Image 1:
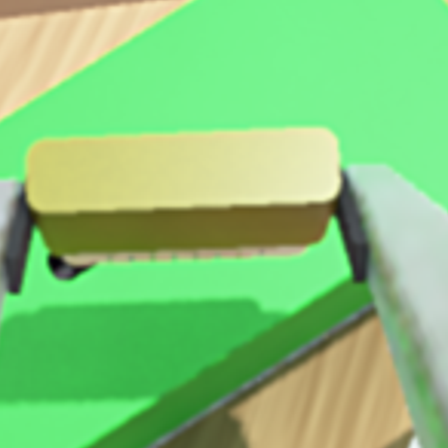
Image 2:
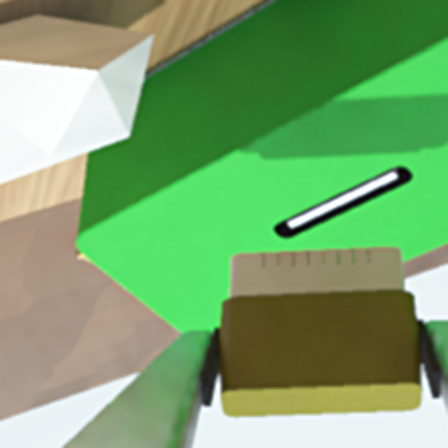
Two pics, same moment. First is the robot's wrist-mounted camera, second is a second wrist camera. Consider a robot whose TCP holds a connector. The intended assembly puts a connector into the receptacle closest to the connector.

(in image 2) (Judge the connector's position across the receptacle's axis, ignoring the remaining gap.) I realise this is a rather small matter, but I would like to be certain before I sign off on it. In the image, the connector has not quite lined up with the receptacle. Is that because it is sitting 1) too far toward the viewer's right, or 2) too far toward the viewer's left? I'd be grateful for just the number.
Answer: 2
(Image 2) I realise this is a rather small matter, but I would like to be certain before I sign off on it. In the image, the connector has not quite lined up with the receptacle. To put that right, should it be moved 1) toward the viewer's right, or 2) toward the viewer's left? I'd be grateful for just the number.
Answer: 1
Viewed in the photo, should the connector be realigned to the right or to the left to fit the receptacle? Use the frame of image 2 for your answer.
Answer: Right
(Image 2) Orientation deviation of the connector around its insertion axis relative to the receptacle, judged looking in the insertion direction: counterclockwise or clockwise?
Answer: clockwise
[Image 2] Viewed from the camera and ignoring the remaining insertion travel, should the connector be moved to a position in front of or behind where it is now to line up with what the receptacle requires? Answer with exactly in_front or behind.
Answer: behind
